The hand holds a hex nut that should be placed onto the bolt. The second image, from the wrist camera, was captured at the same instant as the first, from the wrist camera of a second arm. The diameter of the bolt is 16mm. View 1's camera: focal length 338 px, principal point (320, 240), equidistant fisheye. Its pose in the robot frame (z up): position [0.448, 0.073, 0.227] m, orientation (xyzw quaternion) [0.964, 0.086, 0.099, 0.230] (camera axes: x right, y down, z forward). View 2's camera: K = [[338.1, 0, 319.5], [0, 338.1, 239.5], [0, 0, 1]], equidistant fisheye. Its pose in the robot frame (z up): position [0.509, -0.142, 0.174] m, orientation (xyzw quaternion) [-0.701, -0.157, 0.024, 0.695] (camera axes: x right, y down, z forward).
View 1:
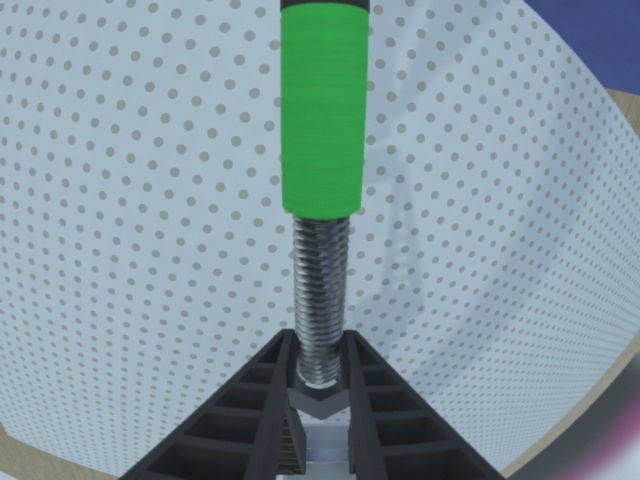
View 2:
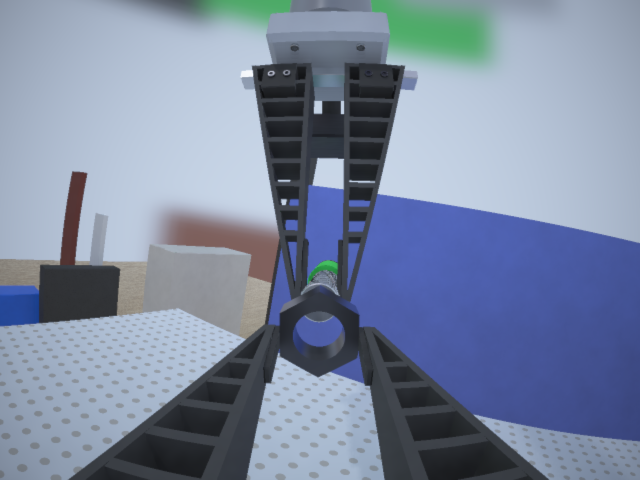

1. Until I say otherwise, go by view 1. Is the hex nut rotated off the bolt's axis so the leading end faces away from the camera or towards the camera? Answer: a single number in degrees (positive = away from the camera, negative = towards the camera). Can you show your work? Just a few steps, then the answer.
Leading end at (320, 371)
10 mm back along its center line: (321, 386)
If it were straight, that would be at (319, 387)
The difference has a component of 0.8 px away from the camera
At about 1.82 px/mm, that's 0.8 / 1.82 = 0.4 mm
Its tail end leans asin(0.4 / 10) = 2° that way, so its leading end points towards the camera
=> -2
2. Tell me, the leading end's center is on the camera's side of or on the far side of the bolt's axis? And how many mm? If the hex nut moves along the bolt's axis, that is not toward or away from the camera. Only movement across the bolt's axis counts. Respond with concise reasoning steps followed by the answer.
Leading end at (320, 371), bolt at (318, 369)
Gap along the axis ≈ 8.2 mm
Pushed straight on, it lands at (320, 357)
Its miss has a component of 12.6 px away from the camera
Scale that way ≈ 1.93 px/mm
Offset = 12.6 / 1.93 = 6.5 mm
=> Far side, 6.5 mm
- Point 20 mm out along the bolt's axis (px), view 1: (317, 402)
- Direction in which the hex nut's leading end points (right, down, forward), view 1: [-0.04, -0.88, -0.47]
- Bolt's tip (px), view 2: (318, 303)
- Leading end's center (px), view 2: (319, 324)
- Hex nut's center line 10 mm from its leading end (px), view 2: (319, 333)
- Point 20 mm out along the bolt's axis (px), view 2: (315, 313)
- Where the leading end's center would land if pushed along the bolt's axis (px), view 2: (320, 319)
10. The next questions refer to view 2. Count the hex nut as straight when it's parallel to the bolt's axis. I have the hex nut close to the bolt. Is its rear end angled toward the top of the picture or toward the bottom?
Bottom
